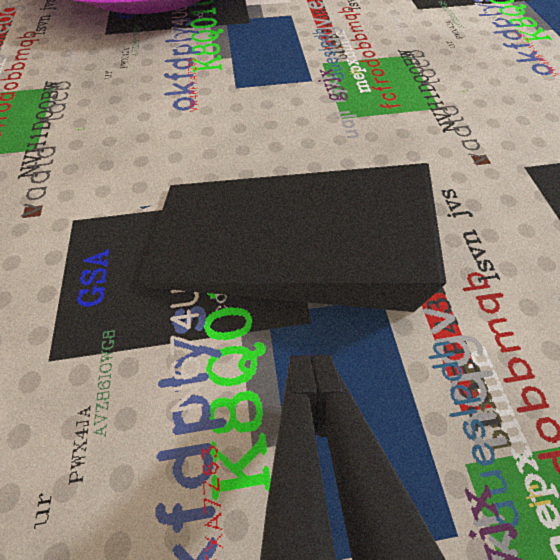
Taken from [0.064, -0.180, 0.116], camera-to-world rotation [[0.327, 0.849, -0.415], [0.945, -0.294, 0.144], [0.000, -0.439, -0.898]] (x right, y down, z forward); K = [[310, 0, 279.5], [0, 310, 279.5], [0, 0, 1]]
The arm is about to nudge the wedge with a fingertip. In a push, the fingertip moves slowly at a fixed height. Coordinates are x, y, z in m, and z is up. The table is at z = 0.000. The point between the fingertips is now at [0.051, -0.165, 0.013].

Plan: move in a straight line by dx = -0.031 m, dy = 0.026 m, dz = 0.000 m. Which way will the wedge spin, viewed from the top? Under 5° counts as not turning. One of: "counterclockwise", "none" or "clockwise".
counterclockwise

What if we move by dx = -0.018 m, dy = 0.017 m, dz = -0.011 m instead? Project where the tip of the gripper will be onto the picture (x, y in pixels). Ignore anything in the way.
[331, 318]

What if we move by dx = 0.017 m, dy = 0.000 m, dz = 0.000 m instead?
[330, 429]

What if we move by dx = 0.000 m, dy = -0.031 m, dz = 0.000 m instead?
[216, 409]

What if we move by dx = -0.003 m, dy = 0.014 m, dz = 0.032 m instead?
[371, 319]
